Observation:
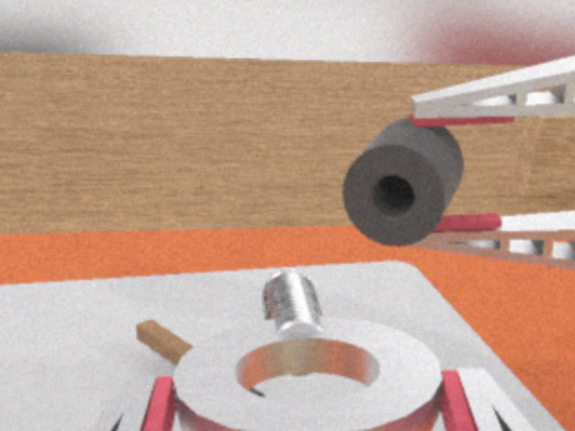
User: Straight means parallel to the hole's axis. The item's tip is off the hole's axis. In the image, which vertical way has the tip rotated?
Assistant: Down

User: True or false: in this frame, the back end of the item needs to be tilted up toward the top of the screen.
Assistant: False

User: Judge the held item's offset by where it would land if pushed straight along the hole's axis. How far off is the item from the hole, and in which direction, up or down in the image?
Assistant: 6 mm up

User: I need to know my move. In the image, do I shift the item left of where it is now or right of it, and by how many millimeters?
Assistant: Right of it, 2 mm

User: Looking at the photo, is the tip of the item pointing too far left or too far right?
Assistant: It's pointing too far left.
